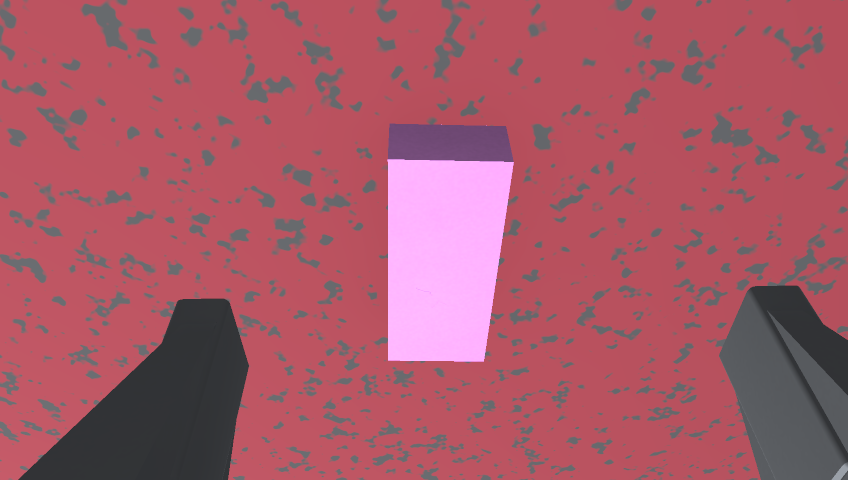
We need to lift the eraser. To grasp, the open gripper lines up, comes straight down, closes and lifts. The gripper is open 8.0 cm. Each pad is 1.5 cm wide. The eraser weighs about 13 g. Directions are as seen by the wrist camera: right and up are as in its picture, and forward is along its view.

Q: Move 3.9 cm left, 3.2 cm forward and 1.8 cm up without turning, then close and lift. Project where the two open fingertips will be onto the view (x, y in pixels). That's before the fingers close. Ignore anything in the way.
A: [97, 226] and [474, 218]

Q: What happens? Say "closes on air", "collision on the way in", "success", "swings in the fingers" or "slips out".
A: collision on the way in
